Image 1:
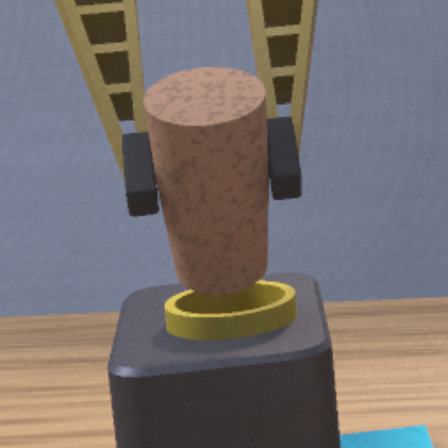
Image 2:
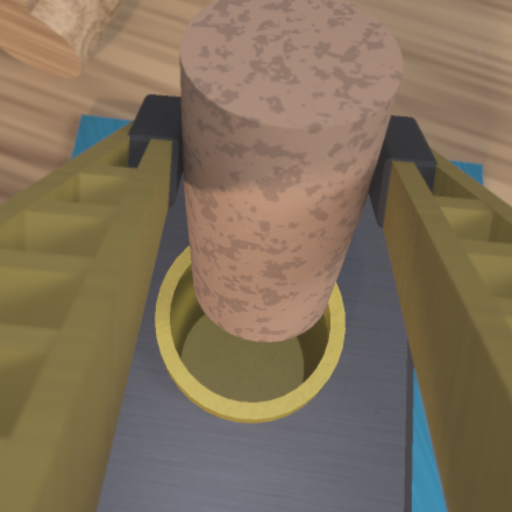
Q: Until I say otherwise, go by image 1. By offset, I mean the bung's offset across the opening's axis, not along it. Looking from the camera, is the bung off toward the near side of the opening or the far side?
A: Near side

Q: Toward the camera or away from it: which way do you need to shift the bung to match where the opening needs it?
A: Away

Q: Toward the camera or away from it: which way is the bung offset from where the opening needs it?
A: Toward

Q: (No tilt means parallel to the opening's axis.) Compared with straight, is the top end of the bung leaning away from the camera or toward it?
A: Toward

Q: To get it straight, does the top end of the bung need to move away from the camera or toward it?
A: Away

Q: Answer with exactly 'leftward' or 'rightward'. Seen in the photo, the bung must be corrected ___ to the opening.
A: rightward

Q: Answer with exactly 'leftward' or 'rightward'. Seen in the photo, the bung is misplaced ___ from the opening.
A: leftward

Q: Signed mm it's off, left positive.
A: 1.0 mm
